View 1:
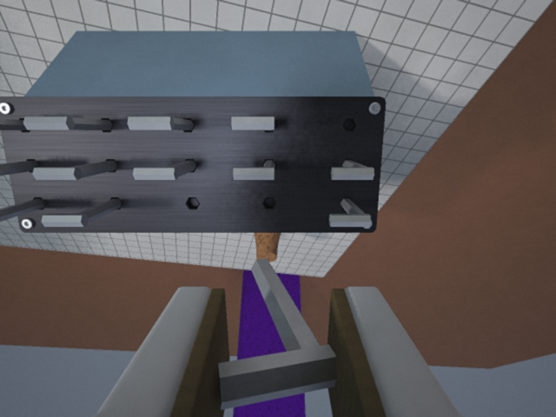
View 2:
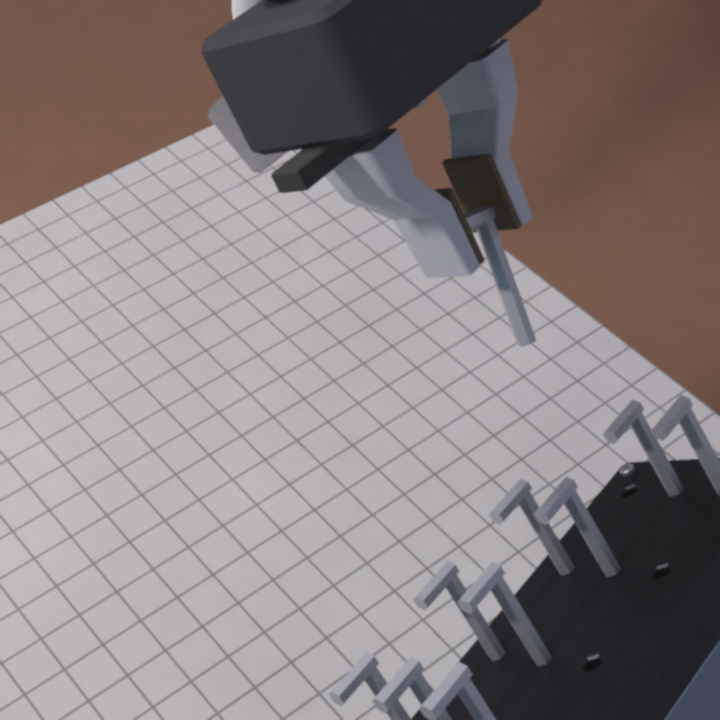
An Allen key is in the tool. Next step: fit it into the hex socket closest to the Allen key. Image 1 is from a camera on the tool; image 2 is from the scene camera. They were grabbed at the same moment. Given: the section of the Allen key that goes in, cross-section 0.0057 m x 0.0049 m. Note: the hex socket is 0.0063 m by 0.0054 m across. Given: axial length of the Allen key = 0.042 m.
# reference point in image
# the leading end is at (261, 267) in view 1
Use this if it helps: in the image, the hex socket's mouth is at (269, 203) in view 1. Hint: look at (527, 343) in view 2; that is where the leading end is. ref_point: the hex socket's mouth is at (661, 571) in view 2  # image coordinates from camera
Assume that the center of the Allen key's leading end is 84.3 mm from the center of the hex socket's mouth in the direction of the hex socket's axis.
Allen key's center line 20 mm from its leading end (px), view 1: (281, 305)
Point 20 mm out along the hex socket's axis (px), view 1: (268, 213)
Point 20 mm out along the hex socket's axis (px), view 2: (632, 519)
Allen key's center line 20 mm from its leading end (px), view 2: (504, 278)
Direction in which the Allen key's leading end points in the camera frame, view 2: [0.35, 0.93, 0.13]
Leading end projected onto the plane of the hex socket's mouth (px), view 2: (657, 571)
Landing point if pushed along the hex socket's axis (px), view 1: (269, 200)
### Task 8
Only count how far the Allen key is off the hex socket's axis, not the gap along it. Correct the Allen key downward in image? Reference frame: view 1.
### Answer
Yes
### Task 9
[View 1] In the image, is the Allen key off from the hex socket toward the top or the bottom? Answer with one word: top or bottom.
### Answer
top
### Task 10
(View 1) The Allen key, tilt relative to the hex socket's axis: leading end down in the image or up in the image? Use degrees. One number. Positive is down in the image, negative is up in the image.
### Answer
1.4
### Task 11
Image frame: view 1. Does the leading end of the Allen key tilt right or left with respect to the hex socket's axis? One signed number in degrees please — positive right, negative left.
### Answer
-14.3
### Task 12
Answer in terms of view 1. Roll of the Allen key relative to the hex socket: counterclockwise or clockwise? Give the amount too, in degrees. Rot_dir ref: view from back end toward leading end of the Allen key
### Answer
0.0 deg
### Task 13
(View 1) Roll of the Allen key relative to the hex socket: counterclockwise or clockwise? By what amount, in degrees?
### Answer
0.0 deg
